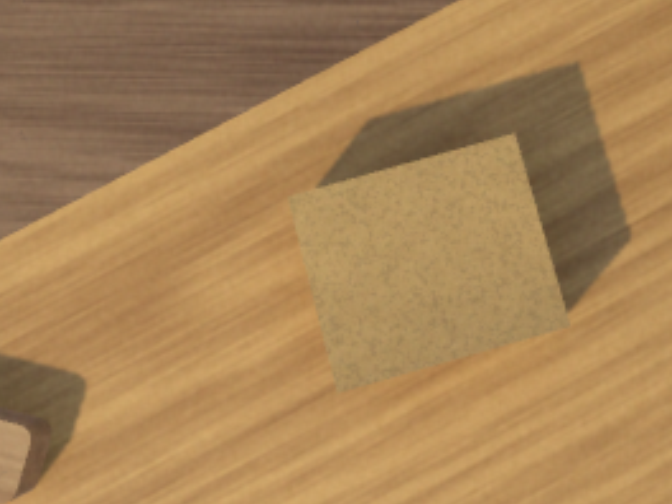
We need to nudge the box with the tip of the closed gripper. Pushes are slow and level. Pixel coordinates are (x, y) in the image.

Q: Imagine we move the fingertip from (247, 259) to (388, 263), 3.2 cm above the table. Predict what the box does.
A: It slides along with almost no turn.
